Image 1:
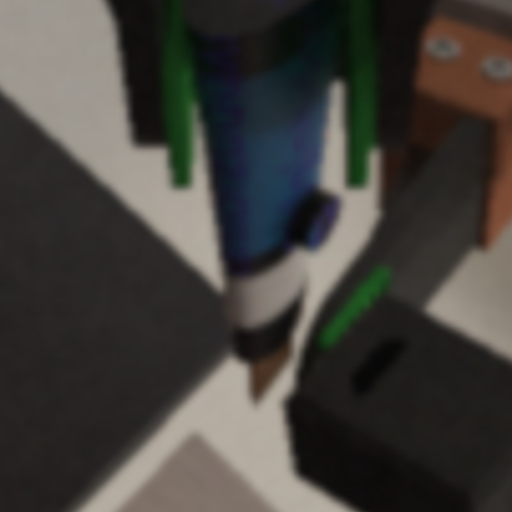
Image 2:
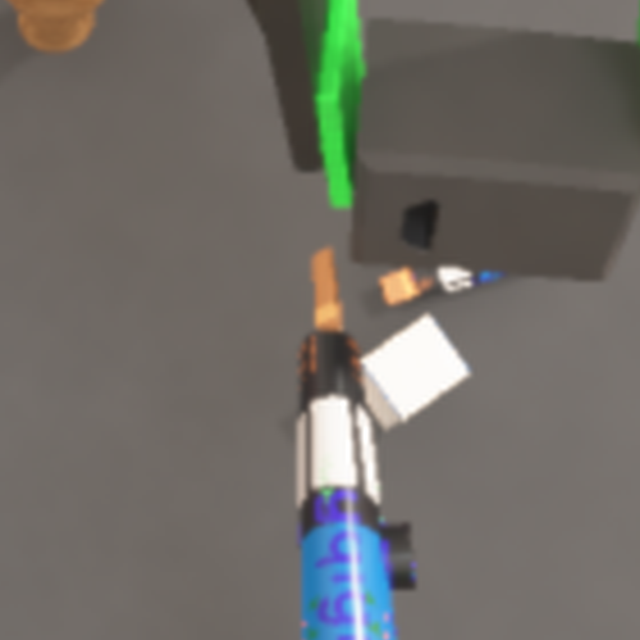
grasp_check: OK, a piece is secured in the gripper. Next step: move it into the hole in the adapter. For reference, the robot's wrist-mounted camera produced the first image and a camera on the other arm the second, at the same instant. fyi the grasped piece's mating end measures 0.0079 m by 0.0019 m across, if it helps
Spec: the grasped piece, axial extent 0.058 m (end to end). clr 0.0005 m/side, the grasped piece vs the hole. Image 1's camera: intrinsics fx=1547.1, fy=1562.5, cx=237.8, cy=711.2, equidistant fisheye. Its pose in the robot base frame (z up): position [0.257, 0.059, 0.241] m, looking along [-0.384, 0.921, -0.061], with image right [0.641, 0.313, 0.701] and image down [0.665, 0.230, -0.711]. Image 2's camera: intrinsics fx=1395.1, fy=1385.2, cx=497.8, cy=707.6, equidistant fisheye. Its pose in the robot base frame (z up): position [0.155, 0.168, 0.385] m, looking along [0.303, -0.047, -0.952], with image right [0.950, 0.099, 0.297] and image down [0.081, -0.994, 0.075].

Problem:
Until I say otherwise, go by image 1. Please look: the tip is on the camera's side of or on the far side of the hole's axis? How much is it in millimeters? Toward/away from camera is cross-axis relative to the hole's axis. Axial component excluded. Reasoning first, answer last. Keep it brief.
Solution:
Image 1: tip at [267, 378], hole at [374, 364]
Image 2: tip at [325, 268], hole at [418, 226]
Let g be the gap along the axis, d the offset away from image 1's camera, and s the offset to the right in image 1
s ≈ -11.4 mm
In image 1 it looks -0.6 mm out along the axis: 0.6 g + 0.8 d + 0.05 s = -0.6
In image 2 it looks 4.3 mm out along the axis: 0.85 g - 0.4 d - 0.34 s = 4.3
Solving: g = 0.4 mm, d = -0.3 mm
=> Camera's side, 0.3 mm

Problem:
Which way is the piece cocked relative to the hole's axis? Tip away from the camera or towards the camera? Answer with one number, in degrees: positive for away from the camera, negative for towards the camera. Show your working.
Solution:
If it were straight, the piece would be seen about 37° from end-on
It's seen about 34° from end-on
Its tail end leans 37 - 34 = 3° towards the camera, so its tip points away from the camera
=> 3

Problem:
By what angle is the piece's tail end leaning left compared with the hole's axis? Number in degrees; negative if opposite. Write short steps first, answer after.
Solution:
Tip at [267, 378]
50 mm back along its center line: [269, 33]
If it were straight, that would be at [203, 17]
The difference has a component of 64.3 px right
At about 12.49 px/mm, that's 64.3 / 12.49 = 5.1 mm
Its tail end leans asin(5.1 / 50) = 6° that way, so its tip points left
=> -6
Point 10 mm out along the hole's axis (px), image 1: [369, 305]
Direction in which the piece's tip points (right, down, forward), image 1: [0.01, 0.37, 0.93]
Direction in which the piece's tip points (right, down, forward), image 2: [-0.10, -0.97, 0.22]
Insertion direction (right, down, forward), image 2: [0.02, -0.98, 0.20]
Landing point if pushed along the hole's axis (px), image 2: [325, 265]
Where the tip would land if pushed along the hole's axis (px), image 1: [268, 380]
